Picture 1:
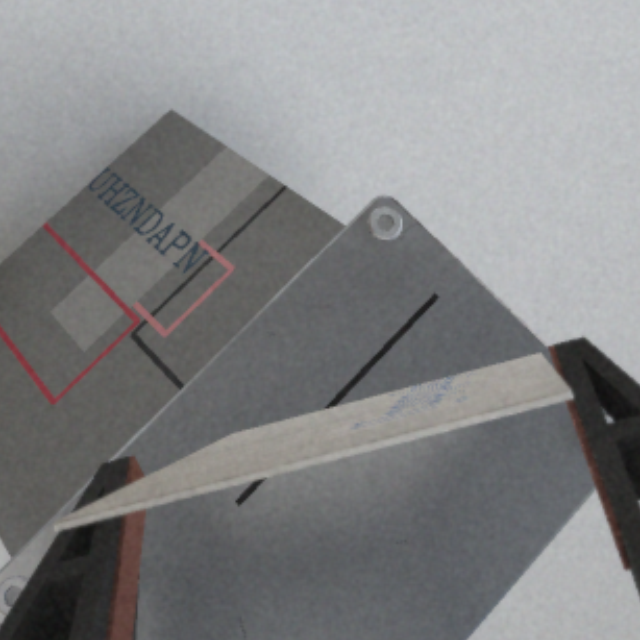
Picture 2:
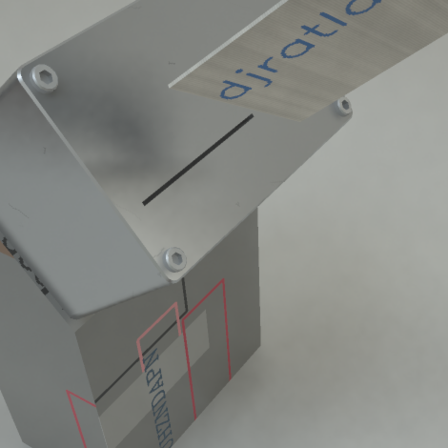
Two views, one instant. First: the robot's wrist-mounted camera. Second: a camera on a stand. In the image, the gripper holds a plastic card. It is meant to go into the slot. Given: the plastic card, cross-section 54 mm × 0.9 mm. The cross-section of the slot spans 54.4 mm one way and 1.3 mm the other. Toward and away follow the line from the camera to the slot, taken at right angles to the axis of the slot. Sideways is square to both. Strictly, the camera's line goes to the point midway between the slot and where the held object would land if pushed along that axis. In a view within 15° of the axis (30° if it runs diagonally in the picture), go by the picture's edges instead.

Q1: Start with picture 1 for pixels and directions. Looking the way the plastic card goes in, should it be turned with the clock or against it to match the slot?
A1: Against it

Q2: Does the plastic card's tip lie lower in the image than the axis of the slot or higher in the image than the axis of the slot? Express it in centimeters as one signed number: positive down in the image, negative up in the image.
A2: 0.27

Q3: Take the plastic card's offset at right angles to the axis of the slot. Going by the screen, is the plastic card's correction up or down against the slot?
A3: The correction is up on the screen.

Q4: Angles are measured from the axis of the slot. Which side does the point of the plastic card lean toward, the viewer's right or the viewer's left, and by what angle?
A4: The viewer's right, 10°

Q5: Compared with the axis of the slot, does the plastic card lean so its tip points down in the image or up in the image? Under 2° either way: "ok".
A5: up

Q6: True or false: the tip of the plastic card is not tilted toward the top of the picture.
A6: False
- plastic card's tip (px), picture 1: (384, 396)
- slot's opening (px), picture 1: (340, 396)
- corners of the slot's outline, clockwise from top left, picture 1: (430, 296), (435, 301), (243, 502), (238, 497)
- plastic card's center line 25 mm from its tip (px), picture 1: (369, 409)
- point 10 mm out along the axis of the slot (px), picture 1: (342, 390)
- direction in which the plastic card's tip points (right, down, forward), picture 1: [0.20, 0.23, 0.95]
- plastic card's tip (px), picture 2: (241, 105)
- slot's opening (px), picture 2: (201, 156)
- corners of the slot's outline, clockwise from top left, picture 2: (144, 200), (250, 114), (252, 118), (147, 204)
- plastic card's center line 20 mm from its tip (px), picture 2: (301, 66)
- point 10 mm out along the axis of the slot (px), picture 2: (222, 144)
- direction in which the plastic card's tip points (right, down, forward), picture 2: [-0.75, 0.28, 0.60]
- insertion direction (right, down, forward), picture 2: [-0.64, 0.12, 0.75]
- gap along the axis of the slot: 2.67 cm
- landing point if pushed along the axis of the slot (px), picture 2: (183, 141)
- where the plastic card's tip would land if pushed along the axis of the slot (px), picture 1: (374, 411)
